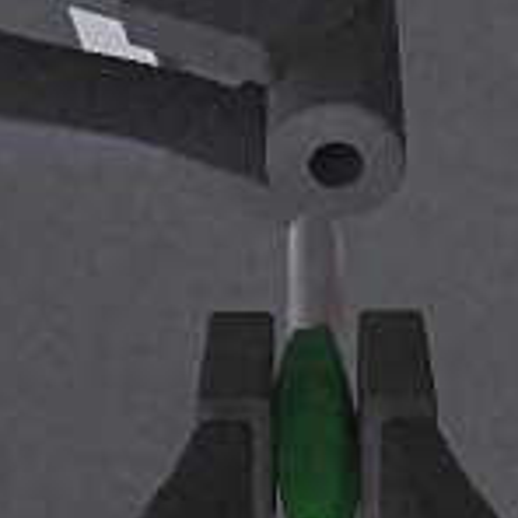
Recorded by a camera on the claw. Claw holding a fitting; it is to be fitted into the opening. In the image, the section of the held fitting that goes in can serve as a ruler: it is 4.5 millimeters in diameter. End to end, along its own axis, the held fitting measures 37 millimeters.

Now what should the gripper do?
Move the fitting 2.0 mm right. Then slide it straight in.
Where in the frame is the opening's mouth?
x=336, y=165
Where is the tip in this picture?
x=314, y=233
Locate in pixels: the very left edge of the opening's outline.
x=308, y=165
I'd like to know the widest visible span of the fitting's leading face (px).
52 px
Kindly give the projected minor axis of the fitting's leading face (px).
40 px
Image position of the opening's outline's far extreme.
x=336, y=187
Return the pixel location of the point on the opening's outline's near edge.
x=336, y=141
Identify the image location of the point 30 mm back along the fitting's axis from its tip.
x=317, y=479
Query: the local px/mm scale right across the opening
10.9
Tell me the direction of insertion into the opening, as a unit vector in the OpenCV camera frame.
[0.00, -0.69, 0.72]
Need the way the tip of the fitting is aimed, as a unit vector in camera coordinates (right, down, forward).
[0.00, -0.69, 0.72]
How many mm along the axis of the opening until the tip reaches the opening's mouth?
10.1 mm
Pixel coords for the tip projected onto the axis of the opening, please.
x=338, y=233
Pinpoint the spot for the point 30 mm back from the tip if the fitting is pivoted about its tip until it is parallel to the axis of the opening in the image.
x=317, y=479
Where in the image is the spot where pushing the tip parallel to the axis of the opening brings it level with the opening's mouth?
x=314, y=164
